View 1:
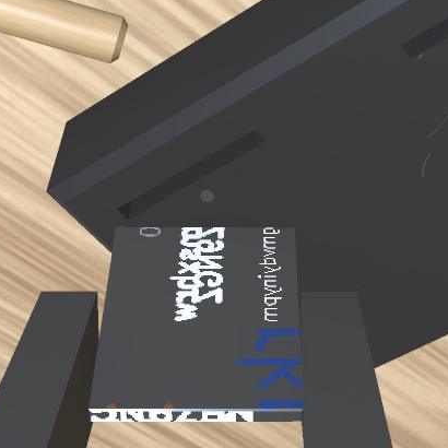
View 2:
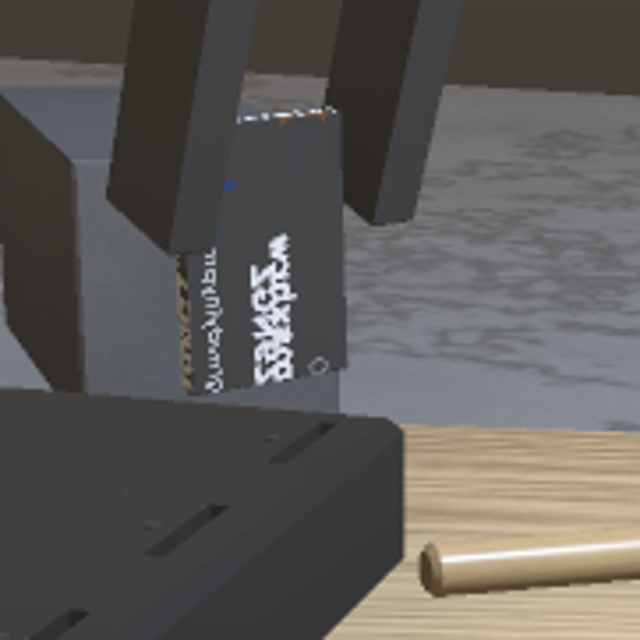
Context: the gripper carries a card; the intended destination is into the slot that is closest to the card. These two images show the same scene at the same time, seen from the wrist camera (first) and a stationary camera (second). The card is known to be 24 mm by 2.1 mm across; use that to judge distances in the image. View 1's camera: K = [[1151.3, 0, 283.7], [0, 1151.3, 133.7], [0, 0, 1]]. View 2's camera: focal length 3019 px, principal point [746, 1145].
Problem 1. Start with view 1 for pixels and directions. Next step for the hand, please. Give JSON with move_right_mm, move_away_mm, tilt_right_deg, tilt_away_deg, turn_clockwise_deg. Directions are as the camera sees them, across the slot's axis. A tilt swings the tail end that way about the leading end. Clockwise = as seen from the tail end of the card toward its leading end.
{"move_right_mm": -3.1, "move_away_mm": -3.5, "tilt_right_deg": -2, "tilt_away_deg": 1, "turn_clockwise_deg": -37}
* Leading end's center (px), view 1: [205, 232]
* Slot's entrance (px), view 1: [189, 176]
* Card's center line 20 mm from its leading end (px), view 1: [200, 339]
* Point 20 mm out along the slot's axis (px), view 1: [176, 275]
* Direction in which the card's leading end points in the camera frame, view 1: [-0.02, -0.58, 0.82]
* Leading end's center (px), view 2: [267, 381]
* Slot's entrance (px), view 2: [303, 442]
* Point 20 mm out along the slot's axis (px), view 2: [301, 281]
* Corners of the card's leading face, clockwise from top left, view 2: [183, 393], [337, 366], [347, 369], [193, 397]
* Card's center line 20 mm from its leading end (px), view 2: [260, 219]
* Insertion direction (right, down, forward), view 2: [-0.05, 0.90, 0.43]
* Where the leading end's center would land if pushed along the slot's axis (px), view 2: [268, 439]
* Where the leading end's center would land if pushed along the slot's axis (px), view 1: [209, 198]
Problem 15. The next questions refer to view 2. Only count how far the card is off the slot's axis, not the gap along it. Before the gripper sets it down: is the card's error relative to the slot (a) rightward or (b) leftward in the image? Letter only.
b
